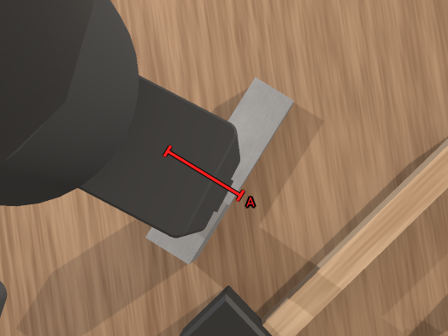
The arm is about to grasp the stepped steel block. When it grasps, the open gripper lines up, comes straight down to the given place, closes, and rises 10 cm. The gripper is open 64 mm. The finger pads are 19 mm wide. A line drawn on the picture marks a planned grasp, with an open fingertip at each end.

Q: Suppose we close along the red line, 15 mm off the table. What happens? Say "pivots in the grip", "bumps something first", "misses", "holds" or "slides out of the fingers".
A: holds
